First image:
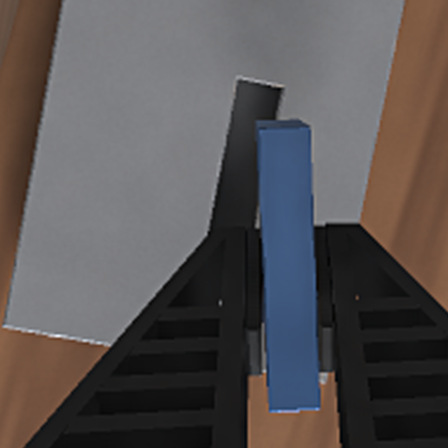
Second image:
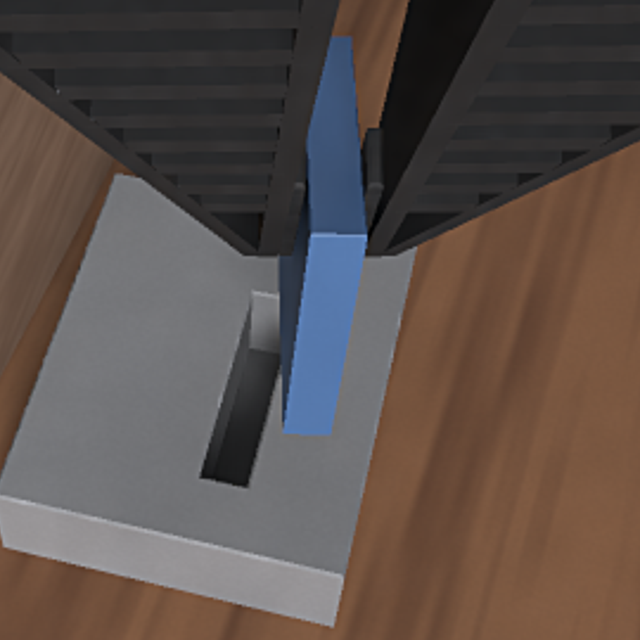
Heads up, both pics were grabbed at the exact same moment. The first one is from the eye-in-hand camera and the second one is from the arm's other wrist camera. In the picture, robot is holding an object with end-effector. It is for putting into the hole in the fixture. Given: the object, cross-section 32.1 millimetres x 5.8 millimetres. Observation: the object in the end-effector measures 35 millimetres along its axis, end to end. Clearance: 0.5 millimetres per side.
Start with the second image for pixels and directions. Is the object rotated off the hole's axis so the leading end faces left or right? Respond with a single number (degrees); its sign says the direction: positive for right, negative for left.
-1

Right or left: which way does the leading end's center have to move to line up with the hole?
left

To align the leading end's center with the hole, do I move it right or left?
left

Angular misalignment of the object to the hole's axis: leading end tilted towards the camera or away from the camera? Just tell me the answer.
towards

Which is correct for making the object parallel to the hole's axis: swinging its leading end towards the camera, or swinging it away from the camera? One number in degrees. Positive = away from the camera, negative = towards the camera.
3

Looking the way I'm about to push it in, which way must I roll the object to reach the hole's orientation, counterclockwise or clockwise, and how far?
Clockwise, 13°.

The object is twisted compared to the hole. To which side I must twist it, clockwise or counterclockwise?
Clockwise

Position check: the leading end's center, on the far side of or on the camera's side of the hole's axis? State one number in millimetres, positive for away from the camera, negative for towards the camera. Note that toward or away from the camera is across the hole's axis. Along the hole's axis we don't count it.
-4

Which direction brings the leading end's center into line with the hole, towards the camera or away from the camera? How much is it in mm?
4 mm away

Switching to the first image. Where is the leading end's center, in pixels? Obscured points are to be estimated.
[281, 236]

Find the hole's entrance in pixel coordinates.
[239, 191]

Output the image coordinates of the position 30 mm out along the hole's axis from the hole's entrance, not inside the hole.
[233, 221]

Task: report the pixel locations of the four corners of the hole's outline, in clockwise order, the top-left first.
[237, 78], [282, 87], [240, 301], [195, 293]

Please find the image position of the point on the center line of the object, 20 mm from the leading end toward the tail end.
[285, 253]

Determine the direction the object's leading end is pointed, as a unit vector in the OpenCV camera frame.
[-0.13, -0.05, 0.99]

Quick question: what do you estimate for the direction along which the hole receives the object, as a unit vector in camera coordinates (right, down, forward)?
[-0.11, -0.11, 0.99]

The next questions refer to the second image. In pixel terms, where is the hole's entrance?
[250, 385]

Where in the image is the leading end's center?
[302, 335]

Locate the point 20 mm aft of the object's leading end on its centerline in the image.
[318, 228]

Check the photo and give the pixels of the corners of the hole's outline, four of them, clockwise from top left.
[253, 292], [297, 301], [247, 486], [199, 475]

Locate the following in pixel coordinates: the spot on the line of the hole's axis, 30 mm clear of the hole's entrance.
[259, 249]

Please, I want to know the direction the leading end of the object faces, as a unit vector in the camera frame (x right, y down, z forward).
[0.05, 0.59, 0.81]

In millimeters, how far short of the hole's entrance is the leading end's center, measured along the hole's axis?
18 mm

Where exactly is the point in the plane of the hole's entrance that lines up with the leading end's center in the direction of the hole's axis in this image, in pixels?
[293, 410]

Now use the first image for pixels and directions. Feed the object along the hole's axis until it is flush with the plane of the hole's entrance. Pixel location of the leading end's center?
[280, 217]
